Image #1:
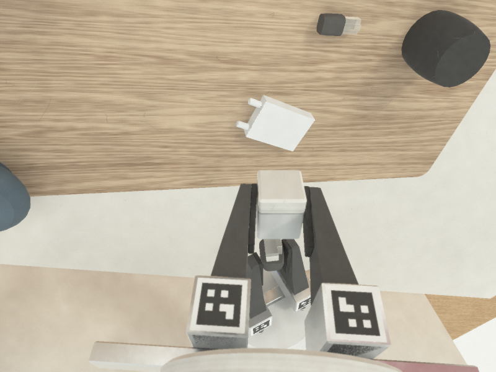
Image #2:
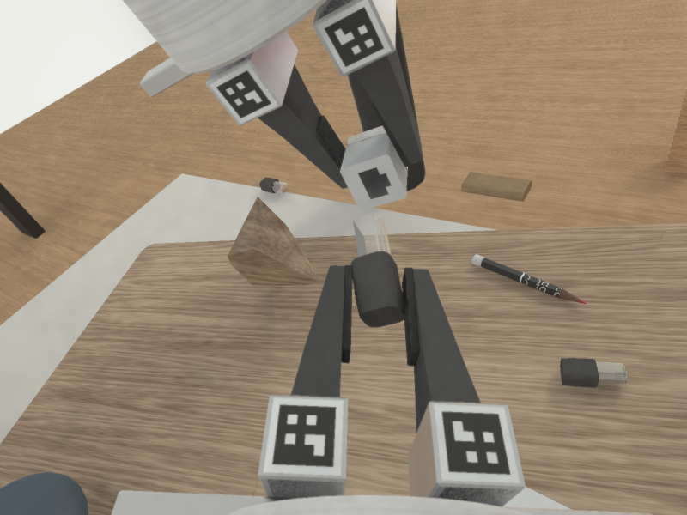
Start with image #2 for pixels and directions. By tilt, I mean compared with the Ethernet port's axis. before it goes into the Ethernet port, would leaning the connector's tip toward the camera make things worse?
yes
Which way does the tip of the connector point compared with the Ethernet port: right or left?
Left
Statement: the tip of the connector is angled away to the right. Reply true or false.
false
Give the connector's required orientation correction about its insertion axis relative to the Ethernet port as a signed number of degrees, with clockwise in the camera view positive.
-4°
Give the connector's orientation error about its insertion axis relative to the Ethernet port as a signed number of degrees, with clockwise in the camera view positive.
4°
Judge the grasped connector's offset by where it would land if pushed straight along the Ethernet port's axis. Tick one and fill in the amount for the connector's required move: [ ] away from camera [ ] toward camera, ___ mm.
Toward camera, 3.4 mm
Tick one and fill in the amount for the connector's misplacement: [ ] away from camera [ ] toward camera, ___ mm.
Away from camera, 3.4 mm
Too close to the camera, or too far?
Too far.
